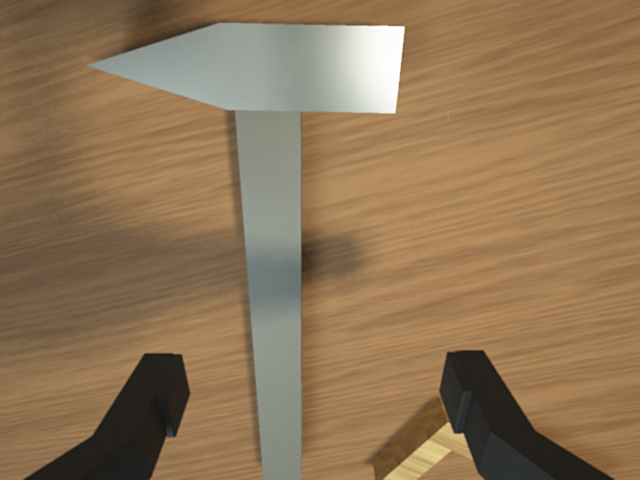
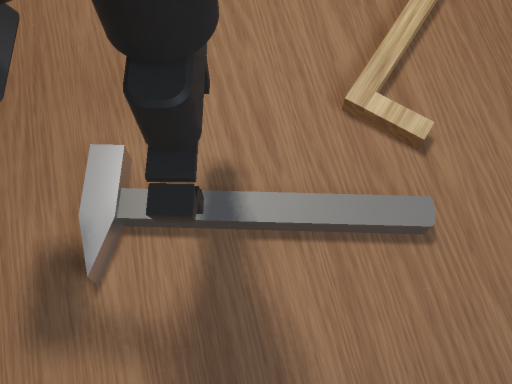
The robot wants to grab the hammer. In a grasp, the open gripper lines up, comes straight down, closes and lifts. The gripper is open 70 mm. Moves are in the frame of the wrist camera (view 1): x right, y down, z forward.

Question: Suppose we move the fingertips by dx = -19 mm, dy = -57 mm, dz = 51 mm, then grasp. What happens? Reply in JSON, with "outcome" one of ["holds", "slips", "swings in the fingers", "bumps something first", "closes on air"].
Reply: {"outcome": "holds"}

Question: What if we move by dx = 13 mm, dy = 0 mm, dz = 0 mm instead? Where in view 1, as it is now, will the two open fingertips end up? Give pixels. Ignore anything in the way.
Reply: (234, 373) and (488, 371)

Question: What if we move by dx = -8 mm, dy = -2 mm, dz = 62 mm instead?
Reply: (217, 321) and (379, 319)
